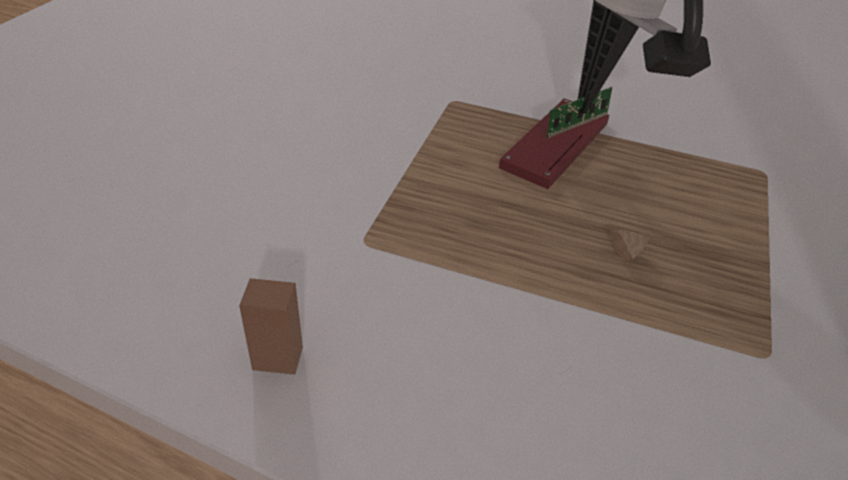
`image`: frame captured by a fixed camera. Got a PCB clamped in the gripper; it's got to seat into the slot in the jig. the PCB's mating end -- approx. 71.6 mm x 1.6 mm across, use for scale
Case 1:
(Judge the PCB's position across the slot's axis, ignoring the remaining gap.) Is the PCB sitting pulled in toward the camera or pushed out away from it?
Pushed out away from the camera, 21.7 mm.
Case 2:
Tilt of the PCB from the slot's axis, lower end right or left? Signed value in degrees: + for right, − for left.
+3
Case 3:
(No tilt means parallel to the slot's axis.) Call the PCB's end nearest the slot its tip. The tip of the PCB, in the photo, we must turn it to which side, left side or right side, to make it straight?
left
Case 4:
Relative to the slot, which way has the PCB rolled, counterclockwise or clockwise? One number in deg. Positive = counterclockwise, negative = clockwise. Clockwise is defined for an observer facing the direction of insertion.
-26
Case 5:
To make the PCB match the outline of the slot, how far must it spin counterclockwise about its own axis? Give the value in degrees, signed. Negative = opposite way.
+26
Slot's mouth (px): (566, 151)
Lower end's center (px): (577, 125)
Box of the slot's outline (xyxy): [548, 135, 582, 170]
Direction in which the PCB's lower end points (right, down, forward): [0.03, 0.71, 0.71]
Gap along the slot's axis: 16.6 mm
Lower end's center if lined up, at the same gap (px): (569, 137)
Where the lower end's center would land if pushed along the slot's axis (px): (574, 140)
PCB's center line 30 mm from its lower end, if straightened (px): (583, 98)
